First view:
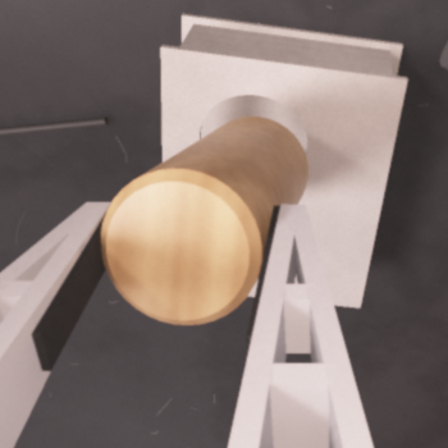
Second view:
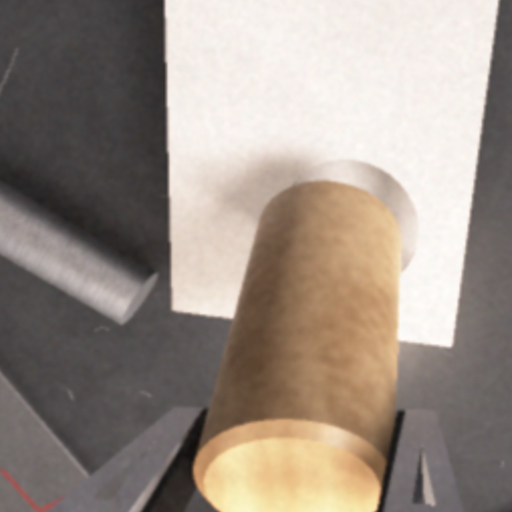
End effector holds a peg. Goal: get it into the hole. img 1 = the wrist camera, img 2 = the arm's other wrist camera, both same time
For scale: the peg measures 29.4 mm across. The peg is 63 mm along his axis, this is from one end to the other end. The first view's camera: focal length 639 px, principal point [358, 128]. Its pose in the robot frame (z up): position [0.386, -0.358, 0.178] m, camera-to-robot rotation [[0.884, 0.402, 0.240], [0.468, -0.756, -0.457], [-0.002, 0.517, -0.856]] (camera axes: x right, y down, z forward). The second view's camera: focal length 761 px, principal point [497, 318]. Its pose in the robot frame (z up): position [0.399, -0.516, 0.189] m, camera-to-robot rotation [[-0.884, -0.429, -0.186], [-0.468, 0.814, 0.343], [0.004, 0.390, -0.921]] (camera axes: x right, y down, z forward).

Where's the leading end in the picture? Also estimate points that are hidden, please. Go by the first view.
[256, 168]

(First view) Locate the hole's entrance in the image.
[253, 142]

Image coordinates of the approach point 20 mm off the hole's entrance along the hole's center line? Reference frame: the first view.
[242, 183]

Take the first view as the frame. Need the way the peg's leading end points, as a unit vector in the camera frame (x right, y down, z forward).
[0.06, -0.17, 0.98]

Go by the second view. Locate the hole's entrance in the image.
[350, 227]

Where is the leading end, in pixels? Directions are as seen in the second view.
[331, 234]

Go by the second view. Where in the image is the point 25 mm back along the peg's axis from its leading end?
[319, 317]

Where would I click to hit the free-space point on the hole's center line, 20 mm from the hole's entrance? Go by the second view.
[333, 256]

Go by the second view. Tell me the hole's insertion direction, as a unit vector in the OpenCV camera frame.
[0.00, -0.39, 0.92]

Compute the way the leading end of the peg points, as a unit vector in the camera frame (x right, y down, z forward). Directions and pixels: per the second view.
[-0.07, -0.69, 0.72]

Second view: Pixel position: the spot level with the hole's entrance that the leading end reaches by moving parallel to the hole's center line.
[341, 220]

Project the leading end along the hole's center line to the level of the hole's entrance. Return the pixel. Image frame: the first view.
[261, 147]

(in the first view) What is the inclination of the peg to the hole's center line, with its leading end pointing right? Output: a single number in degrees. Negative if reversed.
9.3

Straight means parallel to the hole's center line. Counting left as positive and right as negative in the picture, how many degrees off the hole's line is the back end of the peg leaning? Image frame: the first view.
9.3°

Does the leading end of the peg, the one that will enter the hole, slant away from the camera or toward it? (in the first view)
away

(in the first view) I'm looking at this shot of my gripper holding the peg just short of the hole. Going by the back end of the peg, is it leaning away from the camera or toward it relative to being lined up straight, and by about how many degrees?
Toward the camera, 19.3°

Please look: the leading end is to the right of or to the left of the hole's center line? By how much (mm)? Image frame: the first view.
Right, 2 mm

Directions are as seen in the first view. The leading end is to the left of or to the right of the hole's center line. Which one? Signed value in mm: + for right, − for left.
2

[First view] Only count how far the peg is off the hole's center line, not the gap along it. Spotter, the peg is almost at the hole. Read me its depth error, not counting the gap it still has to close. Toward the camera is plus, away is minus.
-1 mm

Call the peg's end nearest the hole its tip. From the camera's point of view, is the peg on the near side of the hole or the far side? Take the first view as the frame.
The far side.

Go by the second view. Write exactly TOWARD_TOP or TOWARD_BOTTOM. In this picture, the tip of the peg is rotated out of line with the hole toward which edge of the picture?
TOWARD_TOP
